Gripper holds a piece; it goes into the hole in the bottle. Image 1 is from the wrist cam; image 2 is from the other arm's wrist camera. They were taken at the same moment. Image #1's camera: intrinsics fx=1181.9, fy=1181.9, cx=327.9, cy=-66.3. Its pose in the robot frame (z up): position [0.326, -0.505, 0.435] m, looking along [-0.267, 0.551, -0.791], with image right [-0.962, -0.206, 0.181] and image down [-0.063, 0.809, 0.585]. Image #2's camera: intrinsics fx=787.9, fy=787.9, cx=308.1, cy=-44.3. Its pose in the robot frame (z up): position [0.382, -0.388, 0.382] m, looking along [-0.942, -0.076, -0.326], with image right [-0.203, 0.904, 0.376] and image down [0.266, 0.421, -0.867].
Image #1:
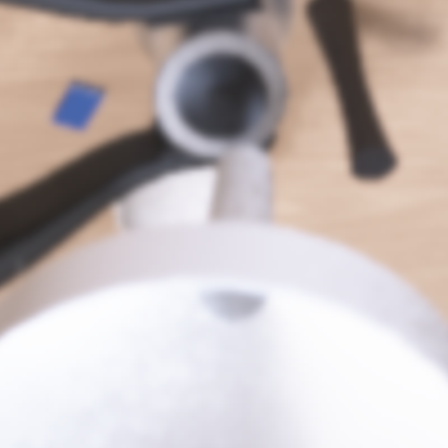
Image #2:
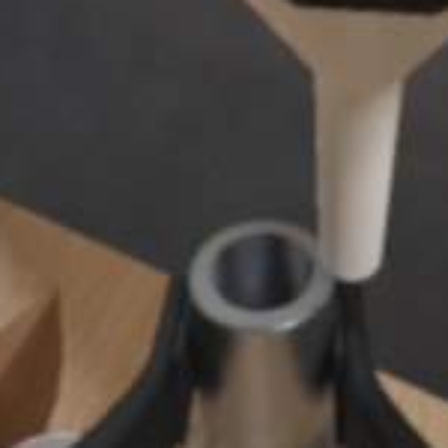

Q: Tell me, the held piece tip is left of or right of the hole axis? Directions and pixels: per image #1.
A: Right
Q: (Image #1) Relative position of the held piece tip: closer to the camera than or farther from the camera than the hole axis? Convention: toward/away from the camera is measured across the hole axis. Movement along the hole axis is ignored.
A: Farther
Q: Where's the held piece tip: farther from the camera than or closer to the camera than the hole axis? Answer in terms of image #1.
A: Farther
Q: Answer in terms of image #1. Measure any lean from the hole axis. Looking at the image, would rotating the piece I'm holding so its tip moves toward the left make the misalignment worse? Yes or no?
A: No
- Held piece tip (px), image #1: x=244, y=171
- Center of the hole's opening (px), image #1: x=221, y=96
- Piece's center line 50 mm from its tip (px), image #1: x=225, y=375
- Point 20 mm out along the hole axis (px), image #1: x=226, y=153
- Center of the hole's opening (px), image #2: x=262, y=270
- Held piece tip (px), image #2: x=350, y=255
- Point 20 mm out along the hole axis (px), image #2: x=258, y=150
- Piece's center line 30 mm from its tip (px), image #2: x=358, y=84
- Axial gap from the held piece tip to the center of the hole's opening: 1 mm
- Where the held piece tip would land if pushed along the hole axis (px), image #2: x=350, y=257
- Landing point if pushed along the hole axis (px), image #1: x=244, y=169
